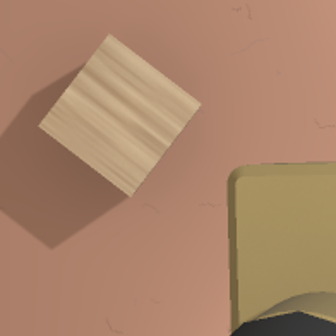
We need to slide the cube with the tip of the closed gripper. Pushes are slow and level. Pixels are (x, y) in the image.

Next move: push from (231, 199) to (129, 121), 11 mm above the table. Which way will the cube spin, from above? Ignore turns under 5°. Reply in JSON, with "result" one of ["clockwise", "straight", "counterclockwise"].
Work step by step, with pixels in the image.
In the image, it goes mostly left.
The center of mass is at (122, 117).
The push's line passes through the center of mass.
Pushing left, through the center of mass, slides it with almost no turn.
Answer: {"result": "straight"}
